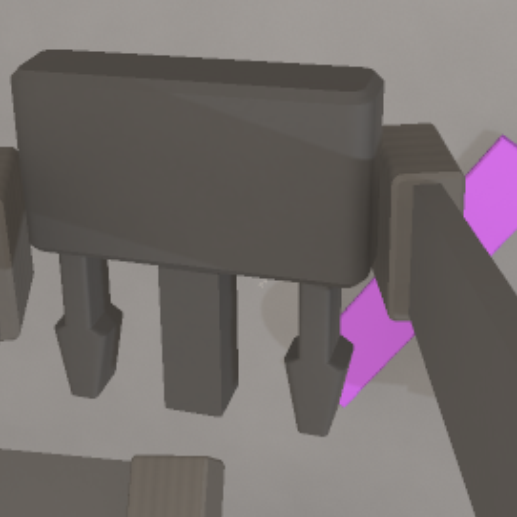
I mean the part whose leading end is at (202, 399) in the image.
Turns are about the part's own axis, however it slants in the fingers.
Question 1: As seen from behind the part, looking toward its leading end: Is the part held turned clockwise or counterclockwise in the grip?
Clockwise
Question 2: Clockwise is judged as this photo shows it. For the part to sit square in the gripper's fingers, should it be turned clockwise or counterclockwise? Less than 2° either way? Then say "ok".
Counterclockwise
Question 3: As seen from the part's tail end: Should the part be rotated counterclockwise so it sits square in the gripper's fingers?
Yes
